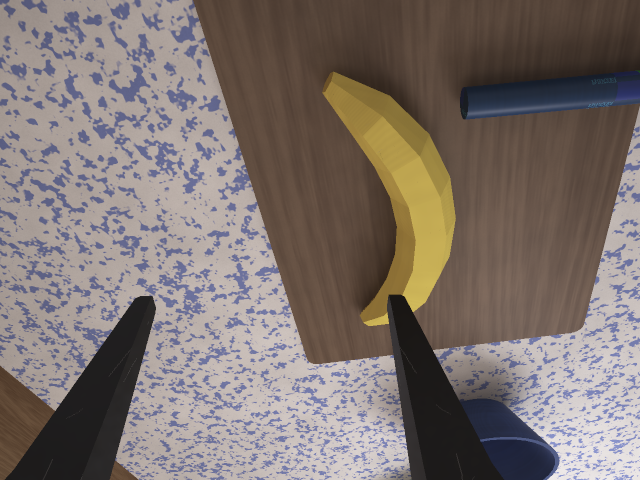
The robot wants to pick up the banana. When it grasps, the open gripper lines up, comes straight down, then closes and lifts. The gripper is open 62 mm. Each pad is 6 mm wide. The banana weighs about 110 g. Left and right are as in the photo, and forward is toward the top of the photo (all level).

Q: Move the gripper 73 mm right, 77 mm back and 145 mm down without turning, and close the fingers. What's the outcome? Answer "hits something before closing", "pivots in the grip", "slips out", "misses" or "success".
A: success

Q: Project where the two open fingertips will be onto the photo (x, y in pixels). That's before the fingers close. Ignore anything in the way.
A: (364, 208) and (468, 208)

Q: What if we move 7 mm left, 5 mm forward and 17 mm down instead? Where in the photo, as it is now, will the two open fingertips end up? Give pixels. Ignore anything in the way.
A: (140, 246) and (357, 245)

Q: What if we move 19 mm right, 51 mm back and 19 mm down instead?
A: (250, 358) and (421, 357)

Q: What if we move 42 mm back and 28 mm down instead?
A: (197, 323) and (368, 322)

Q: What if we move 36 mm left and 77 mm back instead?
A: (102, 449) and (272, 447)
